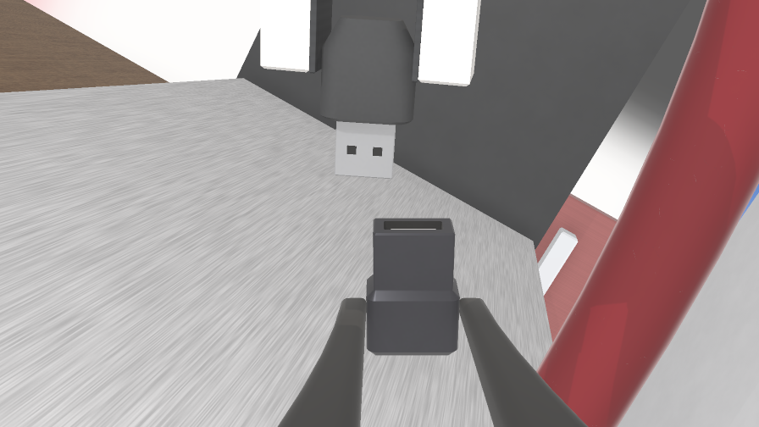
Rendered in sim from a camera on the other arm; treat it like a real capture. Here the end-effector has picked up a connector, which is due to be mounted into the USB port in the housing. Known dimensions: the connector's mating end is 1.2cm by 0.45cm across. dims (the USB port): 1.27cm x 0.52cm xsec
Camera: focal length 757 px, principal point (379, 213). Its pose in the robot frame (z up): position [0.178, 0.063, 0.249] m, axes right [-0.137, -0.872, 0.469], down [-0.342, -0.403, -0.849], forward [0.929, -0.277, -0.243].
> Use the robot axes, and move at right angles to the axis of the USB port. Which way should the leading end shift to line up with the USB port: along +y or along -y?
-y
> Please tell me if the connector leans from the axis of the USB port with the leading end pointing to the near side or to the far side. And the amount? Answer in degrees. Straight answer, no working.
0°
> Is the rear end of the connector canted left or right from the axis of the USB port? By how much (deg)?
Right, 3°
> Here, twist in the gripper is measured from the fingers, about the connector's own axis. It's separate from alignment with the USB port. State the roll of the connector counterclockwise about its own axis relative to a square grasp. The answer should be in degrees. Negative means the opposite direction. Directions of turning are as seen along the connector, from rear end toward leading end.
8
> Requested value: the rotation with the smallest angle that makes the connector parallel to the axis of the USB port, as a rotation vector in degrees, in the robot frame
[-3, 0, 0]
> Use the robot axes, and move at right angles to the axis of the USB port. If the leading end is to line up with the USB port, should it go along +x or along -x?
-x
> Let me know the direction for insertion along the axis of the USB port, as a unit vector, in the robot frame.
[0.00, -0.47, -0.88]
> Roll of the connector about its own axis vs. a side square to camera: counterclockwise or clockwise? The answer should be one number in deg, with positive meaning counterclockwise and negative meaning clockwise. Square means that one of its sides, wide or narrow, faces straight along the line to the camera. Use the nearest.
-3
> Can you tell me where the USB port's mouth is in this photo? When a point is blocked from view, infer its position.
(413, 225)
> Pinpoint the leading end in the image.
(363, 174)
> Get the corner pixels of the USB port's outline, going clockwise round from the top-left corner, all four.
(383, 221), (441, 221), (443, 229), (383, 229)
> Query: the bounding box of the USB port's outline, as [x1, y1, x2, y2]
[383, 221, 443, 229]
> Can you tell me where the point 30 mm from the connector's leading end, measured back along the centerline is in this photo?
(371, 27)
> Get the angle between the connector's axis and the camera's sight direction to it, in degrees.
73°
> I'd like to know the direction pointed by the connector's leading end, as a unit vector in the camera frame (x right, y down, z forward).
[-0.06, 0.94, 0.35]
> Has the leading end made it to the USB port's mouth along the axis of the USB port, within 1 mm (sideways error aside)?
No
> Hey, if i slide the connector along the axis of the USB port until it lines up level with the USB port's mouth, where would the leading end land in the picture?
(364, 224)
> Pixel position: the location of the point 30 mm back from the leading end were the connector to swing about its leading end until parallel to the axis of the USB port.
(362, 27)
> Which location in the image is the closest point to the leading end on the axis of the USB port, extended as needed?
(414, 174)
